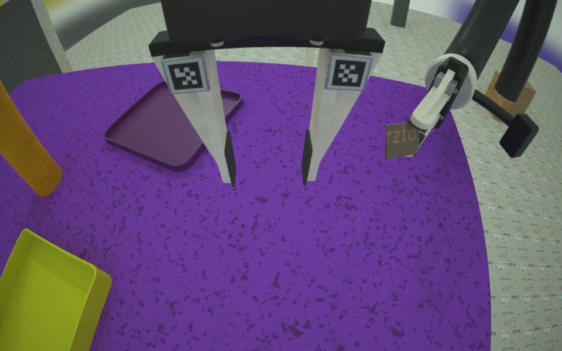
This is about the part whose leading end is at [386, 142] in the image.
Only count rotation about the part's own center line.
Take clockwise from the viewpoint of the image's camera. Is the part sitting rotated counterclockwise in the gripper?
yes

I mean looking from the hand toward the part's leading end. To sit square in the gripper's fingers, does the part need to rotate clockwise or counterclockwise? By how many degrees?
counterclockwise, 31°

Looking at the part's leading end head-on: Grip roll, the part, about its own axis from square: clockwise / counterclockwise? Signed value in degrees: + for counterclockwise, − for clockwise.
31
